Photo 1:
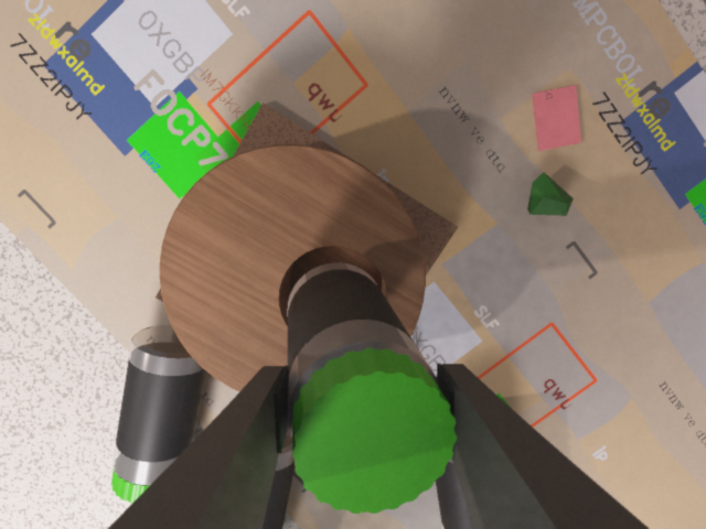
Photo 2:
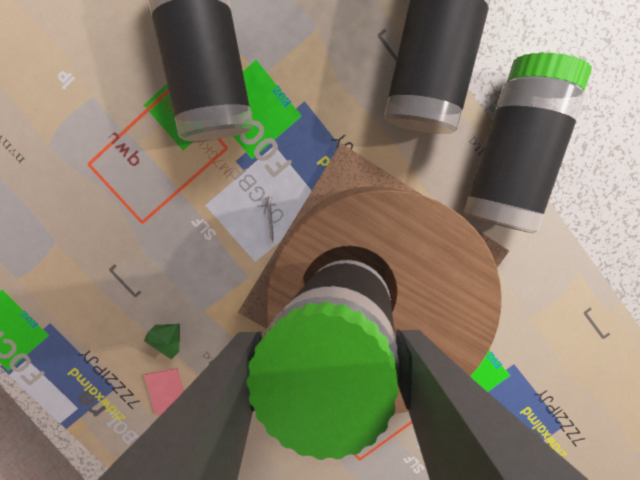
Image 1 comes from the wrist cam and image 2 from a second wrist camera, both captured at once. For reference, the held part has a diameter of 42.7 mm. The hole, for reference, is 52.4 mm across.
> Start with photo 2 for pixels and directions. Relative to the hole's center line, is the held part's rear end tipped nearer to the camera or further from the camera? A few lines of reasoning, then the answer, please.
Leading end at [347, 301]
50 mm back along its center line: [337, 334]
If it were straight, that would be at [356, 346]
The difference has a component of 14.9 px nearer to the camera
At about 2.49 px/mm, that's 14.9 / 2.49 = 6.0 mm
Its rear end leans asin(6.0 / 50) = 7° that way, so its leading end points further from the camera
Final answer: nearer
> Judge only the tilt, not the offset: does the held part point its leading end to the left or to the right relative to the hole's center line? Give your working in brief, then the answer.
Leading end at [347, 301]
50 mm back along its center line: [337, 334]
If it were straight, that would be at [356, 346]
The difference has a component of 16.4 px to the left
At about 2.66 px/mm, that's 16.4 / 2.66 = 6.2 mm
Its rear end leans asin(6.2 / 50) = 7° that way, so its leading end points to the right
Final answer: right
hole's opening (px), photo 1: [333, 299]
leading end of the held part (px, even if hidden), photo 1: [335, 307]
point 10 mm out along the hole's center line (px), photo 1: [332, 305]
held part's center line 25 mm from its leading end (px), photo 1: [342, 330]
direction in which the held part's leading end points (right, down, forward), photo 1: [-0.15, -0.27, 0.95]
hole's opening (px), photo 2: [348, 293]
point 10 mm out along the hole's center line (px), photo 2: [350, 299]
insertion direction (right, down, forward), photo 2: [0.00, -0.18, 0.98]
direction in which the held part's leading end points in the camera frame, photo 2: [0.15, -0.09, 0.99]
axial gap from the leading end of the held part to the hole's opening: 13.0 mm
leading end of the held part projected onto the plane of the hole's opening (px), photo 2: [345, 293]
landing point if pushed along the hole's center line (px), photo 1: [336, 299]
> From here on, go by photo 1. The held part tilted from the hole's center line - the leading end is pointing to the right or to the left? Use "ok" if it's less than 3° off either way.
left
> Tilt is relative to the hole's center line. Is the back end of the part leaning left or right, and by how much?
Right, 9°
